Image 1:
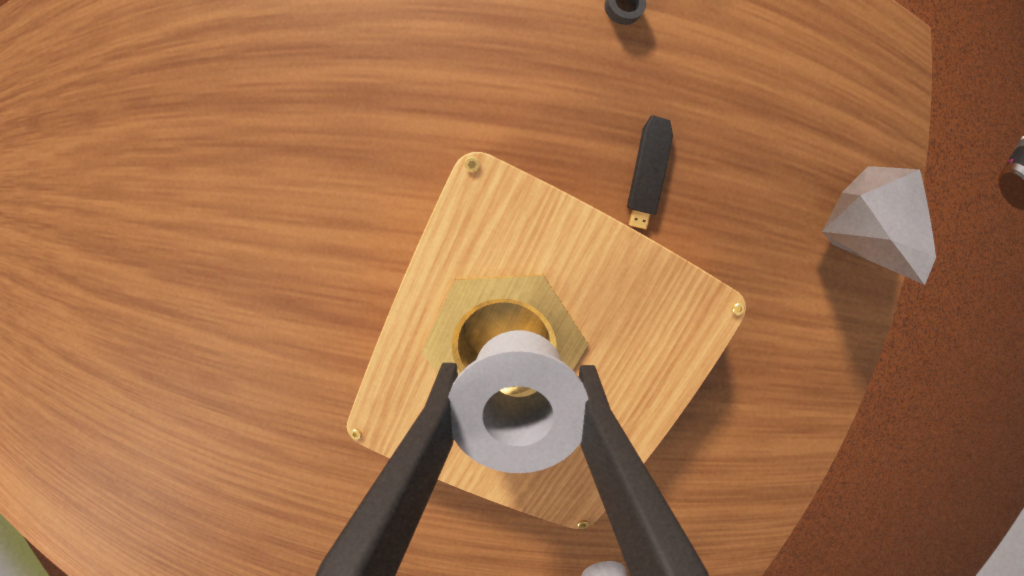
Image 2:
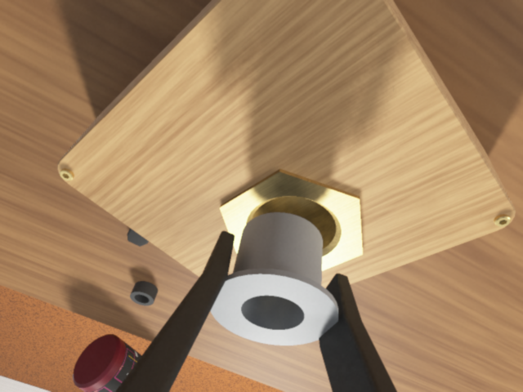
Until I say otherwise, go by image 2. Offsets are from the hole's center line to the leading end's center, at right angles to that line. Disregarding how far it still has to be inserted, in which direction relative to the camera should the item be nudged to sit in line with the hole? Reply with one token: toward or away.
away

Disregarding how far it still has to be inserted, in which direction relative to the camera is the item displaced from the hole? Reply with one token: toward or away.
toward

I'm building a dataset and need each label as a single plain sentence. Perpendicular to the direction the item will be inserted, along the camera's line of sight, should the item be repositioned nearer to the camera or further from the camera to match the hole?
It should be repositioned further from the camera.

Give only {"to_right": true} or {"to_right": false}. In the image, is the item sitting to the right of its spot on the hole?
{"to_right": false}

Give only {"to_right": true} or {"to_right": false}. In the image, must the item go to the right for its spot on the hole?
{"to_right": true}

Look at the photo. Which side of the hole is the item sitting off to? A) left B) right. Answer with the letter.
A
